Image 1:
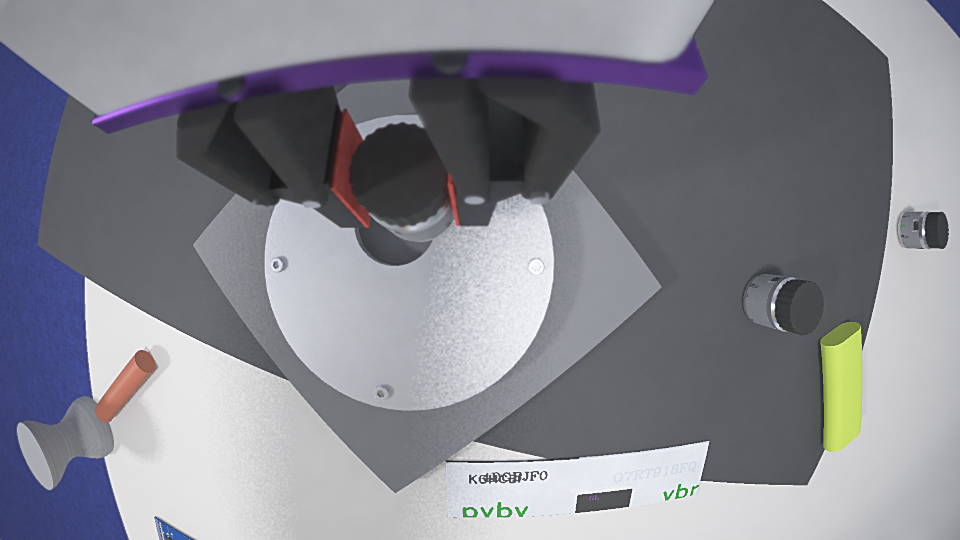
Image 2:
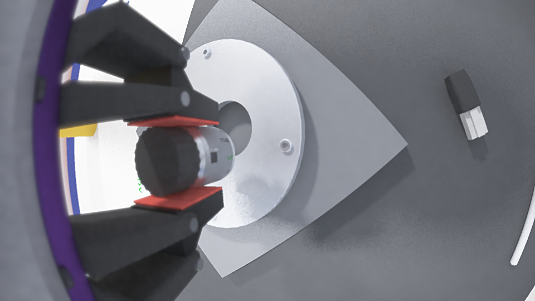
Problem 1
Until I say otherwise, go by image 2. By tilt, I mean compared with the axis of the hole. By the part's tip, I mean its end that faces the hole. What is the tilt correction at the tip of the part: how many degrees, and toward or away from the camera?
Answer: 7° toward the camera
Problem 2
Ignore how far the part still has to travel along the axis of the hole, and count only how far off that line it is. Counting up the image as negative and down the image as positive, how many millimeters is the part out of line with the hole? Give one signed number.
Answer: +13.7 mm
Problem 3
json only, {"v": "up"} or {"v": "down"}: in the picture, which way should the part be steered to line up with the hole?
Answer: {"v": "up"}
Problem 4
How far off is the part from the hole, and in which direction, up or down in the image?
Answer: 13.7 mm down
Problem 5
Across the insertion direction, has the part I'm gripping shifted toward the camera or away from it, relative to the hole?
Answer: It has shifted toward the camera.
